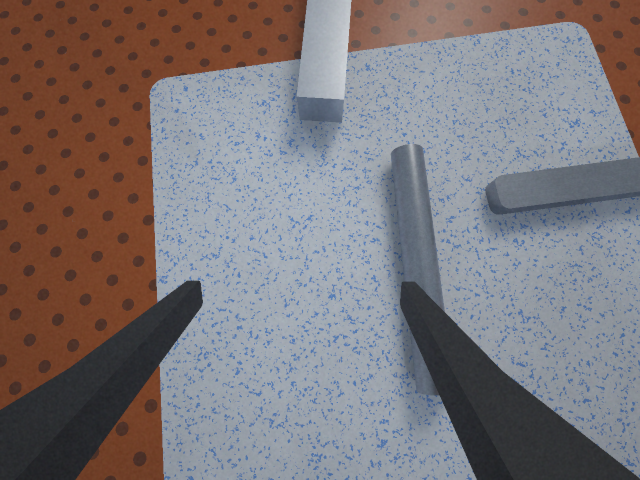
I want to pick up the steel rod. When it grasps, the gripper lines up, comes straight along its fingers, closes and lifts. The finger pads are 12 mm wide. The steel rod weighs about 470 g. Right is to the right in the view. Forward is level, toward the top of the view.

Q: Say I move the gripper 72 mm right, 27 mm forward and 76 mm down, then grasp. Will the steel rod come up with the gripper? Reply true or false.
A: true

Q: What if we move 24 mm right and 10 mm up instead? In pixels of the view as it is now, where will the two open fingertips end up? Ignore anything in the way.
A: (254, 290) and (471, 291)

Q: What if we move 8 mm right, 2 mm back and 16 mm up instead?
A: (207, 295) and (434, 296)

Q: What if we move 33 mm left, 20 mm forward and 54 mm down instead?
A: (183, 263) and (322, 264)

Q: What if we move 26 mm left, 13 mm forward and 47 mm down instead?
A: (189, 273) and (334, 274)

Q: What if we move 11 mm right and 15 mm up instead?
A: (215, 289) and (439, 290)

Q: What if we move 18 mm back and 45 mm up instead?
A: (133, 350) and (443, 353)

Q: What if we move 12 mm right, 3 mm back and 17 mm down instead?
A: (239, 300) and (417, 301)

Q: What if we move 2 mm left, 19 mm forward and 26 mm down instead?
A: (219, 256) and (382, 256)
